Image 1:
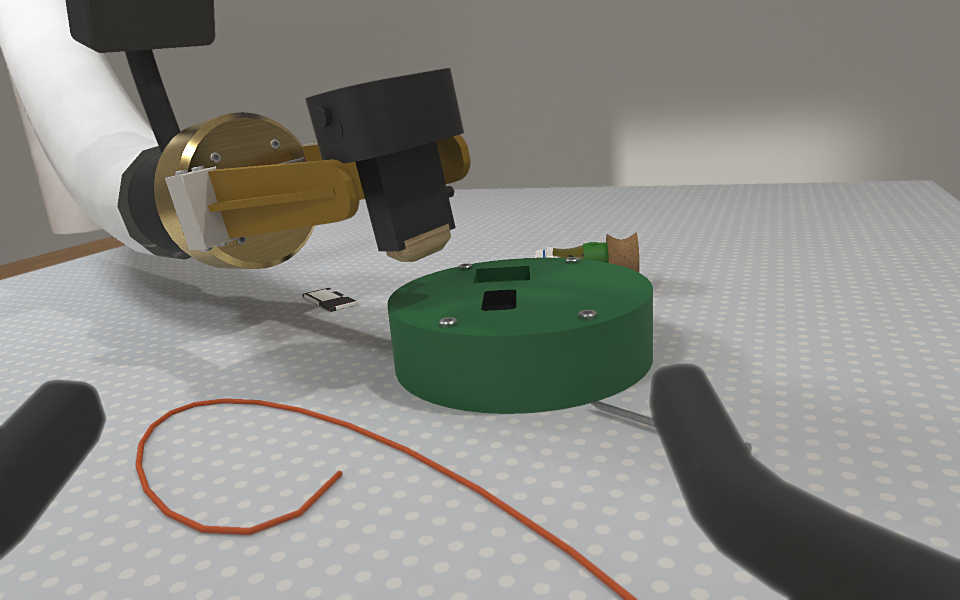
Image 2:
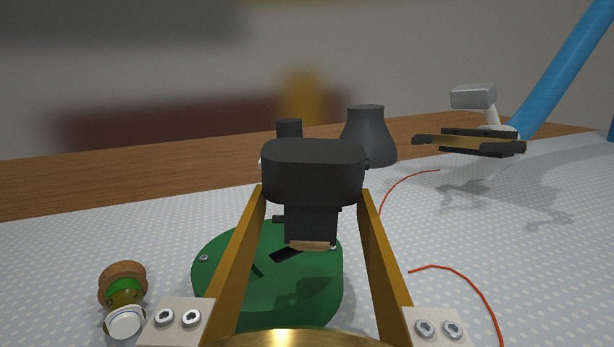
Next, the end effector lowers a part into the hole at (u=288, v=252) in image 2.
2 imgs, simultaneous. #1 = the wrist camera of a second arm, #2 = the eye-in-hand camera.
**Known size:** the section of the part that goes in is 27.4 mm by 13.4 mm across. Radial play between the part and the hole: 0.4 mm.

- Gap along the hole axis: 21.0 mm
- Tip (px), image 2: (309, 246)

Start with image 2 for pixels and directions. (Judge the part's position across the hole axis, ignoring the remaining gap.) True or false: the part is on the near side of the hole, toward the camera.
True

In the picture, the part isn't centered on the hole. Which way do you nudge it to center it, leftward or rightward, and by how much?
Leftward, 15.9 mm

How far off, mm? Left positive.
-15.9 mm
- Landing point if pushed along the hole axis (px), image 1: (427, 303)
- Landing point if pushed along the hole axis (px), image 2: (311, 272)

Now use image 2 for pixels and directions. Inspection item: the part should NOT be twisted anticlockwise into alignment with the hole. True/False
False
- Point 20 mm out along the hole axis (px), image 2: (286, 229)
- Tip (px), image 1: (422, 255)

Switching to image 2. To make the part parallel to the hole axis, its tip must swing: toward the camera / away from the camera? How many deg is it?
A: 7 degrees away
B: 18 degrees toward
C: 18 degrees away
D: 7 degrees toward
D

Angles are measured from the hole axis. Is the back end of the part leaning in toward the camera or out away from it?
toward
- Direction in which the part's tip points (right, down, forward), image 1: [0.21, 0.94, 0.28]

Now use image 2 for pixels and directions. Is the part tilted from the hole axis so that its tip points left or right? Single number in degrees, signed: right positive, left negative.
-4

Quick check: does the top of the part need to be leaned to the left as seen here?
Yes.
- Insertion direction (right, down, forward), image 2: [0.05, 0.94, 0.34]
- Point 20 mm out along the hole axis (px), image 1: (496, 253)
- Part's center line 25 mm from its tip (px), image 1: (407, 196)
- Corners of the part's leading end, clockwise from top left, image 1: (399, 262), (429, 249), (443, 248), (413, 262)
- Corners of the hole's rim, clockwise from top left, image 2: (267, 255), (298, 241), (308, 249), (276, 263)
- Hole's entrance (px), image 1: (499, 299)

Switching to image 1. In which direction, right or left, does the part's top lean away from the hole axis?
Left
